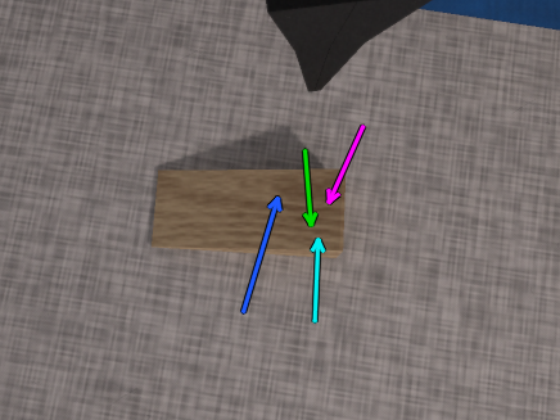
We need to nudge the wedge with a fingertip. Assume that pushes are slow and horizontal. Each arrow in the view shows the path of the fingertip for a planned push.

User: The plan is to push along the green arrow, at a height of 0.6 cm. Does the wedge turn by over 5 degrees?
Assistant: Yes
